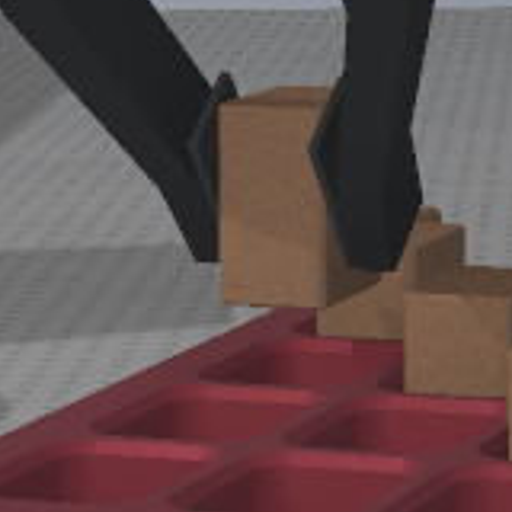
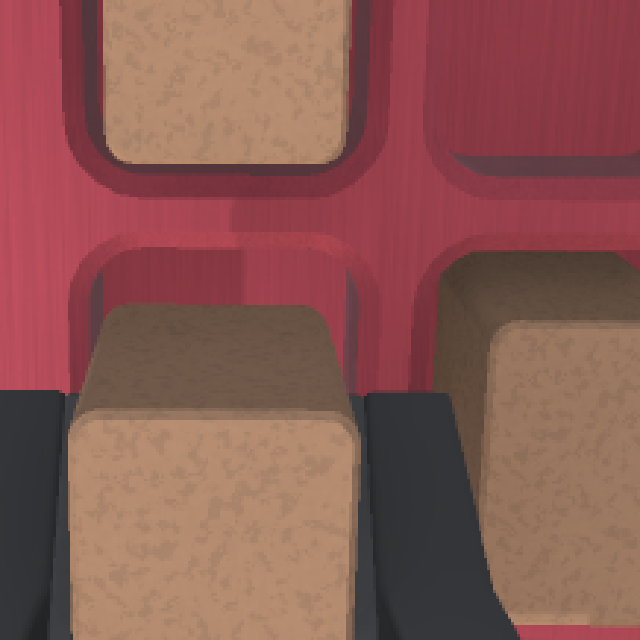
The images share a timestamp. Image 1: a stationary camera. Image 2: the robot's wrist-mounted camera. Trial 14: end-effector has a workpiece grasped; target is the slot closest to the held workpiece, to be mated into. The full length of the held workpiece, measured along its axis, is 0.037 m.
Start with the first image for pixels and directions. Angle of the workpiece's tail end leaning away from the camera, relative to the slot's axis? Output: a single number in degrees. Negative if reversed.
0

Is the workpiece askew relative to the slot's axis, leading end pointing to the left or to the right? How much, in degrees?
0°

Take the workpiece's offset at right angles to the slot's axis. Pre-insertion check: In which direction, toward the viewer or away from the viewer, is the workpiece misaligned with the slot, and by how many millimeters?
Away from the viewer, 1.0 mm

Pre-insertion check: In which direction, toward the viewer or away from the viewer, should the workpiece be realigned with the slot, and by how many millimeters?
Toward the viewer, 1.0 mm
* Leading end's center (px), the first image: [302, 293]
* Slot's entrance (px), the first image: [306, 361]
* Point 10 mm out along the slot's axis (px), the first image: [305, 308]
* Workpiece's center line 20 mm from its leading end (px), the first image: [301, 186]
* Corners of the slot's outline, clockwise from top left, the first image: [195, 377], [276, 338], [412, 346], [338, 385]
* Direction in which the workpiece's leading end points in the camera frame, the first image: [0.00, 1.00, 0.08]
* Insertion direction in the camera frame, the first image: [0.01, 1.00, 0.07]
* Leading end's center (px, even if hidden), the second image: [214, 458]
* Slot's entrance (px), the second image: [223, 428]
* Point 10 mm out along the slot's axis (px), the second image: [223, 456]
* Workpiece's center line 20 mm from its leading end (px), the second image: [213, 529]
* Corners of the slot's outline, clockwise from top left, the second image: [86, 250], [363, 252], [349, 592], [93, 590]
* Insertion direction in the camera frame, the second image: [0.01, -0.36, 0.93]
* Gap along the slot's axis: 12.8 mm
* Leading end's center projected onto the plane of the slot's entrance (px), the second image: [214, 421]
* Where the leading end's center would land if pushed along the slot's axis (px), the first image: [303, 360]
